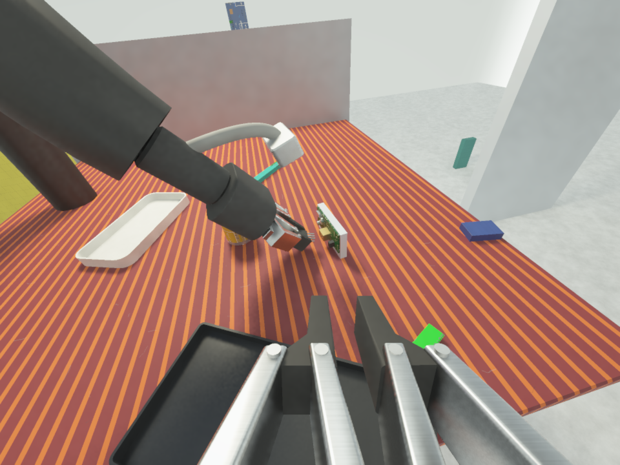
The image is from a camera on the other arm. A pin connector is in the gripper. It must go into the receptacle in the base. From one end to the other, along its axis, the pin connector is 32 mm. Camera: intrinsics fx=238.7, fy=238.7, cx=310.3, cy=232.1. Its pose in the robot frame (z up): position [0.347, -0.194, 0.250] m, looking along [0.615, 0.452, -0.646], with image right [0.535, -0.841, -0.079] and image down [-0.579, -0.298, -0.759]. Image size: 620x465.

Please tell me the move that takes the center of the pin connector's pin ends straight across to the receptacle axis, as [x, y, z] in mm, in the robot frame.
[0.0, 0.0, 0.0]
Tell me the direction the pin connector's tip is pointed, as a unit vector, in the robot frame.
[0.61, -0.74, -0.27]
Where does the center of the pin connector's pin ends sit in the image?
(314, 237)
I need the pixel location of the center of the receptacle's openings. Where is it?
(321, 235)
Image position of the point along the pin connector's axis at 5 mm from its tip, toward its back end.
(310, 237)
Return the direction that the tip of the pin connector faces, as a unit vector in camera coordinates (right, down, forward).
[0.97, 0.07, 0.22]
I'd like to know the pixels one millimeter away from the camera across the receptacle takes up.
0.2
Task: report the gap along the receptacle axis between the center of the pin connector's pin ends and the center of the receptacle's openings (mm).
10.8 mm
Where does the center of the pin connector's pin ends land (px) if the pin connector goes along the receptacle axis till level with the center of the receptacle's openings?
(321, 235)
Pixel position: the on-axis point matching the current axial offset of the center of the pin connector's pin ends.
(314, 237)
